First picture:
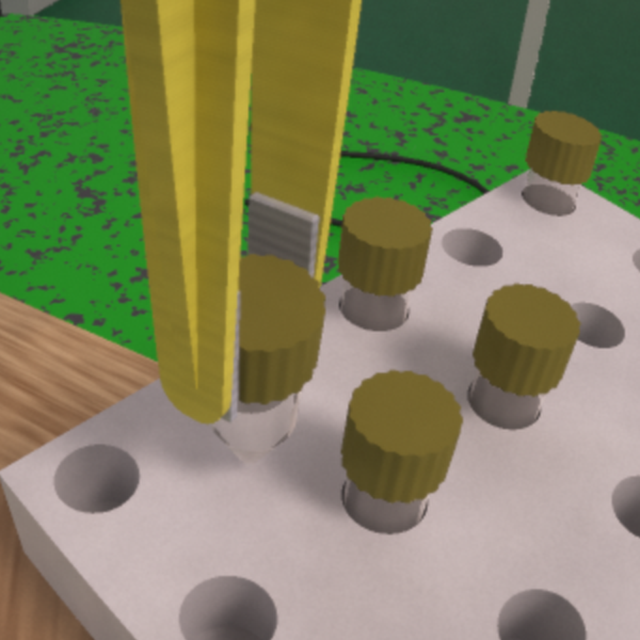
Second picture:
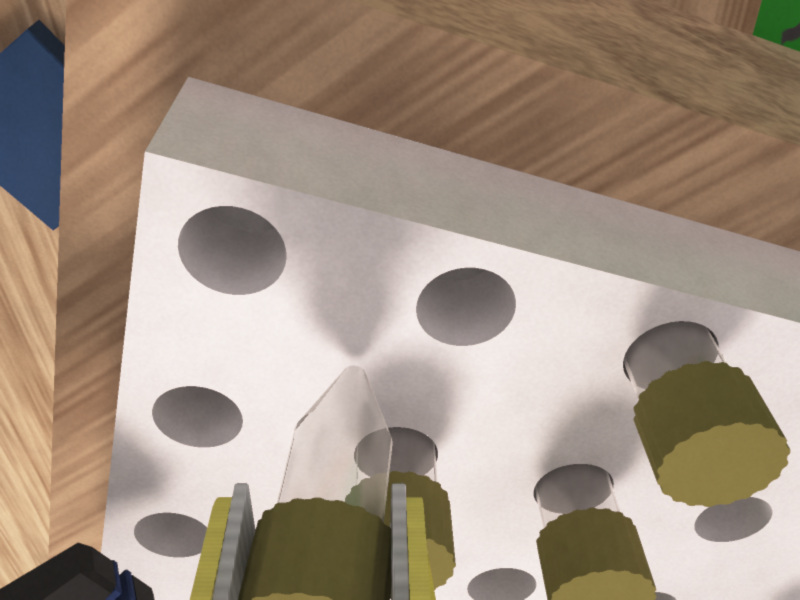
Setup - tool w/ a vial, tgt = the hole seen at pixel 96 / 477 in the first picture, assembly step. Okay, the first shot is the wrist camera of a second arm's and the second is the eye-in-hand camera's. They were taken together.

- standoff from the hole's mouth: 3.5 mm
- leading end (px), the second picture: (354, 373)
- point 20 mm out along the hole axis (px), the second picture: (209, 331)
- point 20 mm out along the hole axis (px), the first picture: (84, 411)
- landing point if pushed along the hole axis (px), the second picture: (355, 360)
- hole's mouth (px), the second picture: (232, 252)
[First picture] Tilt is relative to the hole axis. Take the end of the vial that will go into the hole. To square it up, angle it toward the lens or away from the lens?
Toward the lens
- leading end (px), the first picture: (249, 455)
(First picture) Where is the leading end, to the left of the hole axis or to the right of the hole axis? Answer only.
right
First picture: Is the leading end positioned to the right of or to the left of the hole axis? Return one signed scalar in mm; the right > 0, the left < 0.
31.0
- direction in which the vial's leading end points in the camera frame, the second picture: [0.08, -0.67, 0.74]
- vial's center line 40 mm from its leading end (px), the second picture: (317, 585)
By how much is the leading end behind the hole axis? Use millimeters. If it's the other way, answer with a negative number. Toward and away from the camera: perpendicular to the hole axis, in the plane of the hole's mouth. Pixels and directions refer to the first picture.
0.3
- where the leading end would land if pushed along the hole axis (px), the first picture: (248, 466)
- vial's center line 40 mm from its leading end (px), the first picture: (258, 325)
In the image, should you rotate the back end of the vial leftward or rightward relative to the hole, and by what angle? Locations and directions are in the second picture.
Rightward, 5.0°
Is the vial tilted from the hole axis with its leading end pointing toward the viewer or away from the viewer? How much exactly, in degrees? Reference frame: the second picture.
toward, 5.6°
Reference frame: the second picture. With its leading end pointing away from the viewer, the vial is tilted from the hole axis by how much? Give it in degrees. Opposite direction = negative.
-5.6
